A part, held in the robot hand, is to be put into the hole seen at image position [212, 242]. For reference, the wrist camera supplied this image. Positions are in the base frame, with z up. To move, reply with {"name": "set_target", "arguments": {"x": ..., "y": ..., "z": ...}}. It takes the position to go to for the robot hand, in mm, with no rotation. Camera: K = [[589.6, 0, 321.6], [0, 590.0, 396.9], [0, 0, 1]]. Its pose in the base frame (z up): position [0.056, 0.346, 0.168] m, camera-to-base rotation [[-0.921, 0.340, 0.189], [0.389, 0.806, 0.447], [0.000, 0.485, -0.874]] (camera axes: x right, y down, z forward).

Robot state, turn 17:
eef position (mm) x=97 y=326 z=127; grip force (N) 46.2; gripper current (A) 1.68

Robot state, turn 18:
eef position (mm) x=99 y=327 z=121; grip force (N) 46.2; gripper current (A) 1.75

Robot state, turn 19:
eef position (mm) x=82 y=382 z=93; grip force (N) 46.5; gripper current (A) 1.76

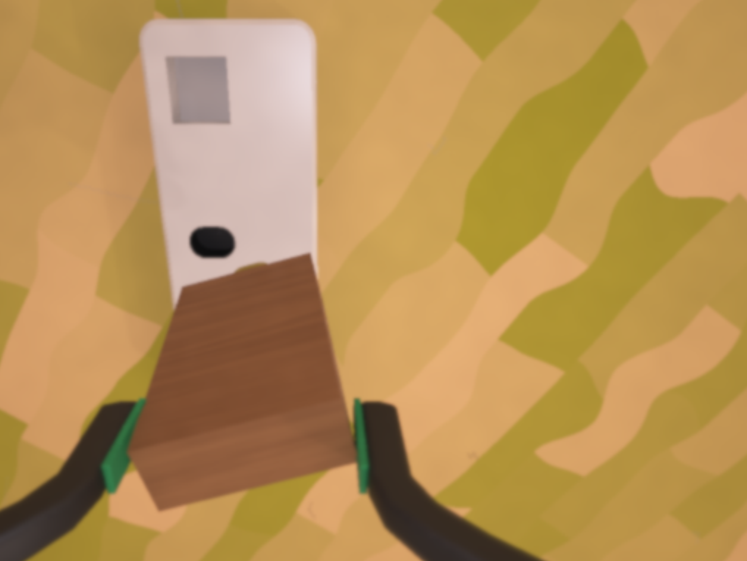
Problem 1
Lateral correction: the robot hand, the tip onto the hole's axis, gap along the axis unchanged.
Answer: {"name": "set_target", "arguments": {"x": 91, "y": 374, "z": 93}}
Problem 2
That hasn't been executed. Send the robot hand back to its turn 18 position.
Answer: {"name": "set_target", "arguments": {"x": 99, "y": 327, "z": 121}}
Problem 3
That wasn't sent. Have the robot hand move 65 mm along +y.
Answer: {"name": "set_target", "arguments": {"x": 82, "y": 447, "z": 93}}
